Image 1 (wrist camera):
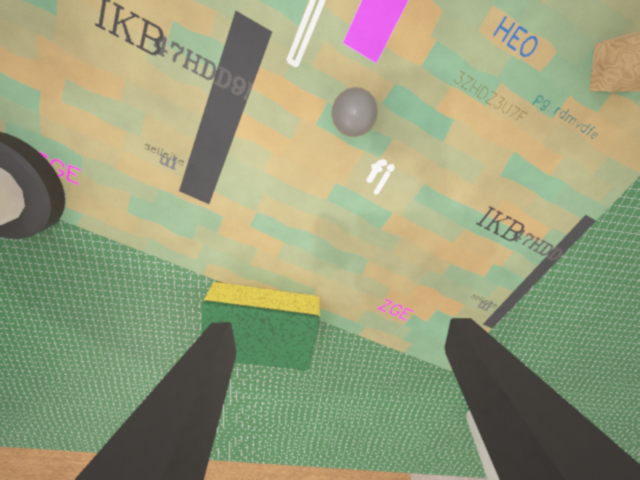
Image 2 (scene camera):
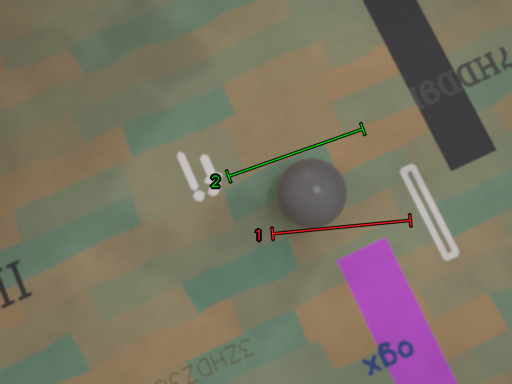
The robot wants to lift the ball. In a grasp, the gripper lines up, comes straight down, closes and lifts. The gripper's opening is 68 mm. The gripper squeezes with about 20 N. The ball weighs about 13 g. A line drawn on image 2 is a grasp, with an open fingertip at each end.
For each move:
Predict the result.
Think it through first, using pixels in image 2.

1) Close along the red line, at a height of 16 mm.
Open fingertips: [272, 233] and [410, 220]
Way in: clear.
The fingers overlap it by 15 mm from their tips.
They only catch its edge, so the first finger pushes it aside.
Answer: A finger catches its edge, and pushes it aside.
